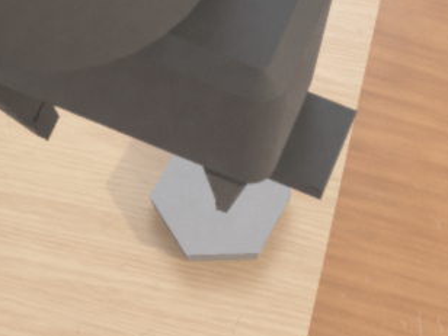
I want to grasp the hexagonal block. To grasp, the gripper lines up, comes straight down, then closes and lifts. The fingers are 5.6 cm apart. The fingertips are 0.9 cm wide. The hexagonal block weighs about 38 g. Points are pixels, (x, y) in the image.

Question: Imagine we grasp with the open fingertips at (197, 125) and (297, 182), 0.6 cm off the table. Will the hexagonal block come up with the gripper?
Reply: No.
